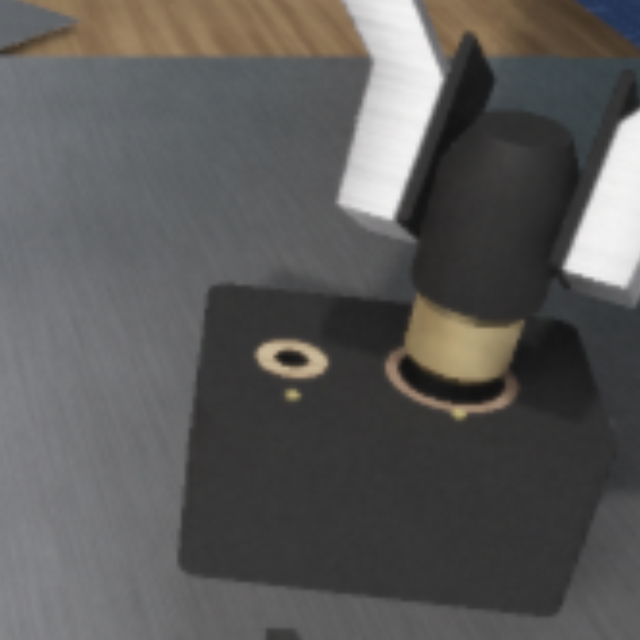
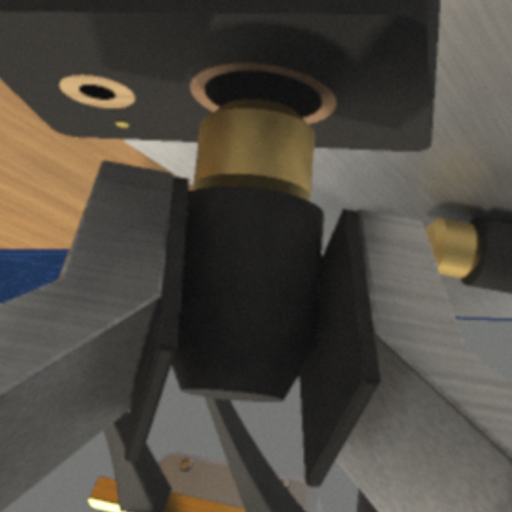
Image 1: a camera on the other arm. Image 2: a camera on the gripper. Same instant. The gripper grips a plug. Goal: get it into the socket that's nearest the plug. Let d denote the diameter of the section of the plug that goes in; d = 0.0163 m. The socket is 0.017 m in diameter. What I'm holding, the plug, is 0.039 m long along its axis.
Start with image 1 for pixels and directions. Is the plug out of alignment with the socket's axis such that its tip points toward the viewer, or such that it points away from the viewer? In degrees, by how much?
away, 1°

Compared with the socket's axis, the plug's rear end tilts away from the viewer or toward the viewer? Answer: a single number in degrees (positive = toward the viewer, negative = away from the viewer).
1

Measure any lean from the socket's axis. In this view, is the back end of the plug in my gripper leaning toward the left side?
No

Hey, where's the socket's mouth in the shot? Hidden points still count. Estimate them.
(451, 376)

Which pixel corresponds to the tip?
(452, 364)

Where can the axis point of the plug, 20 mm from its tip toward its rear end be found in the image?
(488, 250)

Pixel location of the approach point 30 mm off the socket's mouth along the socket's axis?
(497, 200)

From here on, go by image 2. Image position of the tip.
(259, 115)

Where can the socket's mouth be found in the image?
(262, 97)

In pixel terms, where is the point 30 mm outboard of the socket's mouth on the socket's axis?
(234, 304)

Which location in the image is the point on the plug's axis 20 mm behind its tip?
(245, 252)

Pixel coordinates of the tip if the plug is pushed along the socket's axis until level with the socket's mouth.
(261, 99)

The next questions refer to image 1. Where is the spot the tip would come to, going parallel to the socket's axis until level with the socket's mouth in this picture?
(449, 378)
